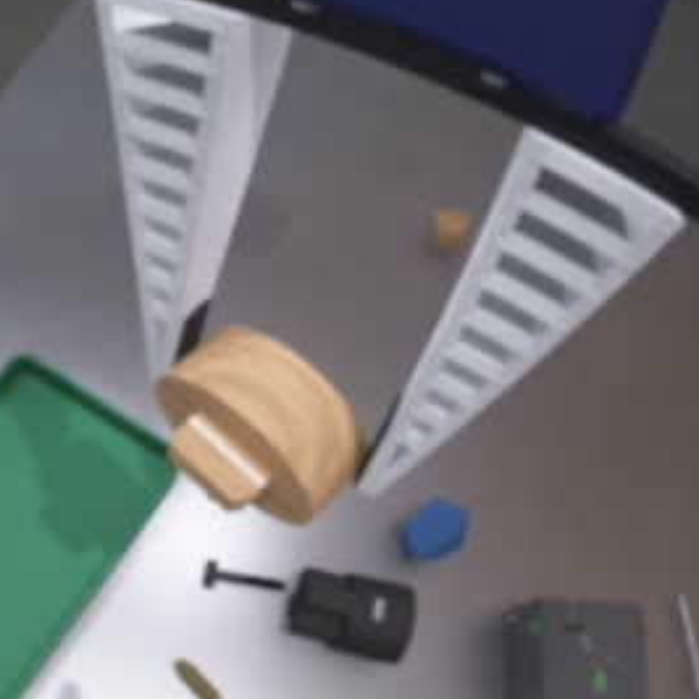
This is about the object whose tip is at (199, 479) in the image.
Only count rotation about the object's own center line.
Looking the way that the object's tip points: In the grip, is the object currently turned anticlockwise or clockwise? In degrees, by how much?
8° anticlockwise

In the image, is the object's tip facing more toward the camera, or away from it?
Toward
